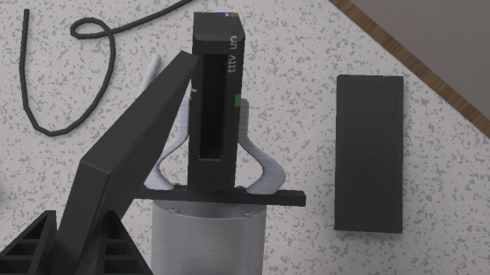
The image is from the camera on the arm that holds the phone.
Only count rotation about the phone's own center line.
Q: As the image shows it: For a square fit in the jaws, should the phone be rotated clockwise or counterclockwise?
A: Counterclockwise

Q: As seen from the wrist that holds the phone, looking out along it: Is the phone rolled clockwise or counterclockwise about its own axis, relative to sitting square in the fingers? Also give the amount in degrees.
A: 19° clockwise

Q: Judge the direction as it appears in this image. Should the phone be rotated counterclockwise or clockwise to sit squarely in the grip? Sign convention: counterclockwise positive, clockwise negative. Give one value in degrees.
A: 19
